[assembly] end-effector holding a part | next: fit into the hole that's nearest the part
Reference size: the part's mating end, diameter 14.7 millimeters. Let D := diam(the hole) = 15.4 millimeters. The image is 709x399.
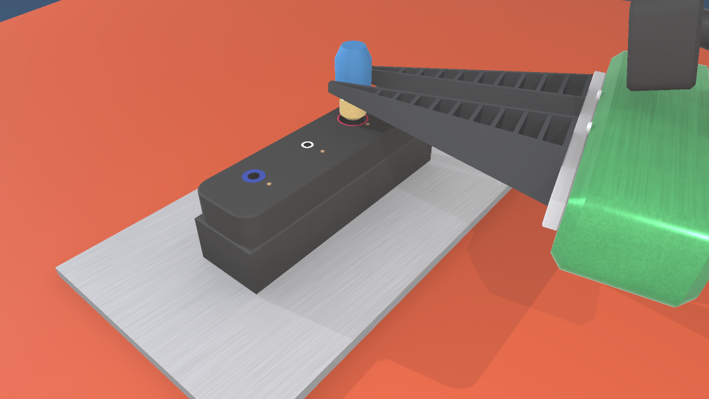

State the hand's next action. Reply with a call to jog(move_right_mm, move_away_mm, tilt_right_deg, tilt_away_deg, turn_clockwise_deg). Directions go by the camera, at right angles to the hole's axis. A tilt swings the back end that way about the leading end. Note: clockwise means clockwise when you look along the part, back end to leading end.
jog(-0.1, -0.3, 0, 0, 0)

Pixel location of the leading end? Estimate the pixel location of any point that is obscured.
(352, 115)

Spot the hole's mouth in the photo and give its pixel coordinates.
(352, 118)

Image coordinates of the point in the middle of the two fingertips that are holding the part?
(340, 78)

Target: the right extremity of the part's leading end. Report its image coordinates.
(362, 115)

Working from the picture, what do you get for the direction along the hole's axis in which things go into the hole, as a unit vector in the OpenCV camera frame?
[-0.01, 0.79, 0.61]

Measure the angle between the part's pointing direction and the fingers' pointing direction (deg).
91 degrees

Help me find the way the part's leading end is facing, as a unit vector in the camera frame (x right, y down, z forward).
[-0.01, 0.79, 0.61]

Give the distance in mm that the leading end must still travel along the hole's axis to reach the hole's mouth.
1.5 mm

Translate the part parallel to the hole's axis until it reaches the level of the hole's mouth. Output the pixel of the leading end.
(352, 118)

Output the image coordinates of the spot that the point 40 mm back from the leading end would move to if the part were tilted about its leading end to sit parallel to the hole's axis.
(353, 45)
